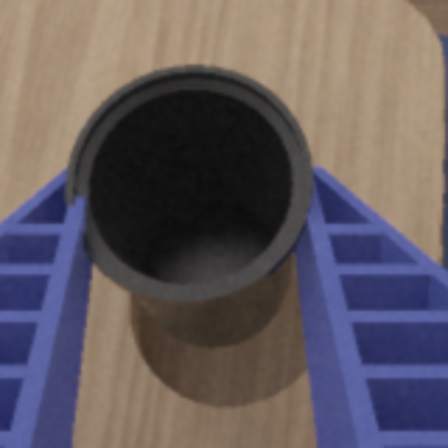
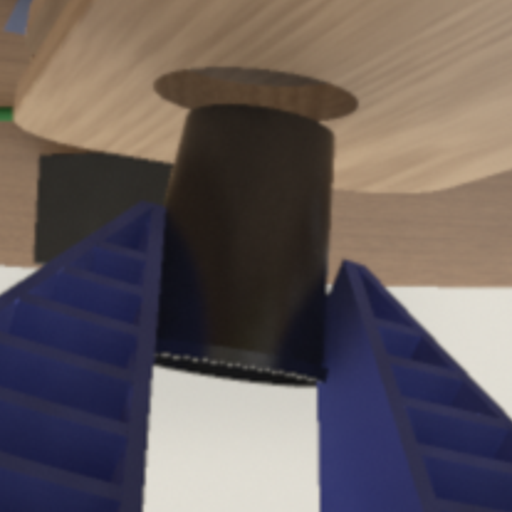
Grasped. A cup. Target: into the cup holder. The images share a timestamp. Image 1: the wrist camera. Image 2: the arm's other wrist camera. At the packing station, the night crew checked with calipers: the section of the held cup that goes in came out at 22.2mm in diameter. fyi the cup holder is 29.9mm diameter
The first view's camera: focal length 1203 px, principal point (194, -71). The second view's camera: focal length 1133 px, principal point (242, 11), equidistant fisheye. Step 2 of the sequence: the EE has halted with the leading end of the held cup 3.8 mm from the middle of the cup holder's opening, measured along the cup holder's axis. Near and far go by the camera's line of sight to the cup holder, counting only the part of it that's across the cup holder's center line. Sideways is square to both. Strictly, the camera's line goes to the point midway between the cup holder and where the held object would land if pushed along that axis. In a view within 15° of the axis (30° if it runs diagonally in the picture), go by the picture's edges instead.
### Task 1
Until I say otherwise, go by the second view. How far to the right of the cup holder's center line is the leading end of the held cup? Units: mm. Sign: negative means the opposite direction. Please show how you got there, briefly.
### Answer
Leading end at (260, 129), cup holder at (255, 97)
Gap along the axis ≈ 3.8 mm
Pushed straight in, it lands at (262, 104)
Its miss has a component of 7.7 px to the right
Scale that way ≈ 6.85 px/mm
Offset = 7.7 / 6.85 = 1.1 mm
So: 1.1
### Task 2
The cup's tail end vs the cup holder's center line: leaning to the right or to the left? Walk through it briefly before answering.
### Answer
Leading end at (260, 129)
30 mm back along its center line: (229, 331)
If it were straight, that would be at (240, 333)
The difference has a component of 11.4 px to the left
At about 7.12 px/mm, that's 11.4 / 7.12 = 1.6 mm
Its tail end leans asin(1.6 / 30) = 3° that way, so its leading end points to the right
So: left
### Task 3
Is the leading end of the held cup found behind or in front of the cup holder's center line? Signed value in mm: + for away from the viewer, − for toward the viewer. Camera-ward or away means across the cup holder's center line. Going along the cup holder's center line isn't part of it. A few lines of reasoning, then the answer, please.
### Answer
The second view: leading end at (260, 129), cup holder at (255, 97)
The first view: leading end at (213, 270), cup holder at (229, 301)
Let g be the gap along the axis, d the offset away from the second view's camera, and s the offset to the right in the second view
s ≈ 1.1 mm
In the second view it looks 4.6 mm out along the axis: 0.97 g + 0.26 d = 4.6
In the first view it looks 4.9 mm out along the axis: 0.36 g + 0.92 d + 0.17 s = 4.9
Solving: g = 3.8 mm, d = 3.6 mm
So: 3.6
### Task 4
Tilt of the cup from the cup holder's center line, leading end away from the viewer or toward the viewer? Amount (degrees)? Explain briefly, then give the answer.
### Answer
If it were straight, the cup would be seen about 77° from end-on
It's seen about 73° from end-on
Its tail end leans 77 - 73 = 4° toward the viewer, so its leading end points away from the viewer
So: away, 4°
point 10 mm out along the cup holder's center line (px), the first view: (219, 276)
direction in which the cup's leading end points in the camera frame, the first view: [0.10, 0.55, 0.83]
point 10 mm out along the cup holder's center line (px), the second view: (249, 165)
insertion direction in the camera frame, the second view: [0.10, -0.94, 0.33]
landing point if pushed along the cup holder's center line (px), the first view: (217, 279)
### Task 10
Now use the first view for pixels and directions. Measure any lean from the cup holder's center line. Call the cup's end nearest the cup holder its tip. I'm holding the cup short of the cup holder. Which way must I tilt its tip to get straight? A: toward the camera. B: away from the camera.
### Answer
A
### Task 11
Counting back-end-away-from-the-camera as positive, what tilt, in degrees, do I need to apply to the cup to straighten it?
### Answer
4 degrees
